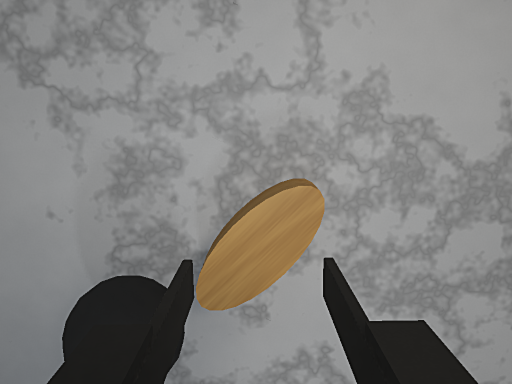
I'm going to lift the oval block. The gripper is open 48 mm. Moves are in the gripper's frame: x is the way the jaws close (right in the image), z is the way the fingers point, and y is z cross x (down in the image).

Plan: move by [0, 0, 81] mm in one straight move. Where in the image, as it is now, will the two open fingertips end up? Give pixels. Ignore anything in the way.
[216, 223] and [298, 222]

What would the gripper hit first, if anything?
The oval block

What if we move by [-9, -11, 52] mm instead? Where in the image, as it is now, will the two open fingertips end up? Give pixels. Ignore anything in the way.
[190, 216] and [286, 214]

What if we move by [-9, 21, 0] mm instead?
[171, 330] and [297, 328]
